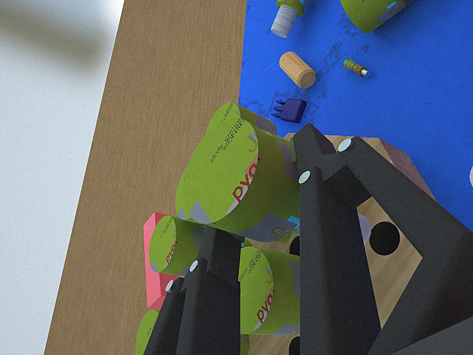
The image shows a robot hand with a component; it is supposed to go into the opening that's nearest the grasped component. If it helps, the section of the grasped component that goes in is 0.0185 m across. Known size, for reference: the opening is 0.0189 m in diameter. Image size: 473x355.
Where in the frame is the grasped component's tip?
[355, 231]

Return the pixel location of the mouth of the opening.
[384, 238]

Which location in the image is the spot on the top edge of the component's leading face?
[360, 215]

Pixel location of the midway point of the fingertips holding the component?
[266, 179]

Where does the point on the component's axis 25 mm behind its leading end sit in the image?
[328, 219]

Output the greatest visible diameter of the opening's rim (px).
34

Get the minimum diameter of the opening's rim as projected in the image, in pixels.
31

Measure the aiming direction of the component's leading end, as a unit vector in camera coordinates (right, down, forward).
[0.71, 0.33, 0.63]

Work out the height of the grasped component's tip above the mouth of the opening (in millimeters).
24

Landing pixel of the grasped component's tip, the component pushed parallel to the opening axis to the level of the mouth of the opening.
[380, 238]

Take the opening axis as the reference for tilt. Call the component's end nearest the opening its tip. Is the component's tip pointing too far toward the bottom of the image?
Yes

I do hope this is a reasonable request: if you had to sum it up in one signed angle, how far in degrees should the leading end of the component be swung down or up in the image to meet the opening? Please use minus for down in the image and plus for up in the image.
+5°

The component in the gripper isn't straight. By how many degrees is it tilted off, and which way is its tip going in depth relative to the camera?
5°, tip away from the camera

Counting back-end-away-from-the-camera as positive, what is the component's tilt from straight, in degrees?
-5 degrees

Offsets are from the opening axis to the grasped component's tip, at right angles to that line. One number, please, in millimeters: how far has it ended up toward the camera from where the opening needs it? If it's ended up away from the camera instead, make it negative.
-2 mm

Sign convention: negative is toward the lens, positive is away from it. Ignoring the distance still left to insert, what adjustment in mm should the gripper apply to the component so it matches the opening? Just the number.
-2

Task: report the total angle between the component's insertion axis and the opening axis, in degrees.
7
